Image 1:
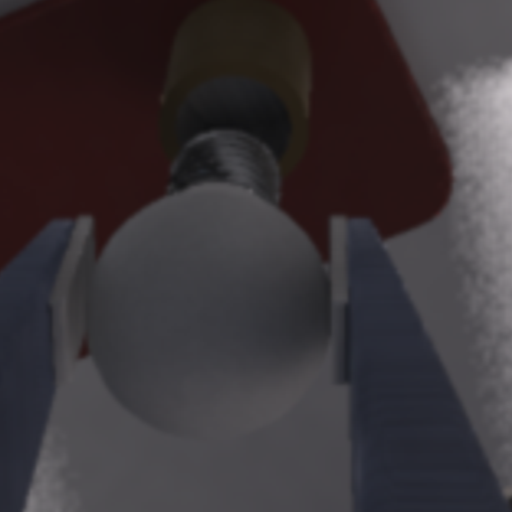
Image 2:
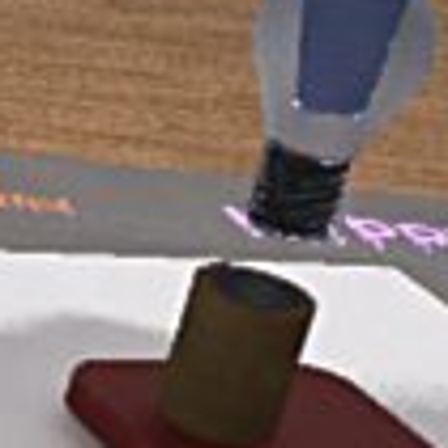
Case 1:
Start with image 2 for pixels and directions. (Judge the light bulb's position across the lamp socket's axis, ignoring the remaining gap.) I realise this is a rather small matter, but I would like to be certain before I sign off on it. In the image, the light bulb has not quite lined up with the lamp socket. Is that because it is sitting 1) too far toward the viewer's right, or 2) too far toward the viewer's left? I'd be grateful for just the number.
1
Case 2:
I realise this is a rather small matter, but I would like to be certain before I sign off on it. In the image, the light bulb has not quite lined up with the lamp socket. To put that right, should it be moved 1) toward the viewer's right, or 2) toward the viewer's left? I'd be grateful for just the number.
2
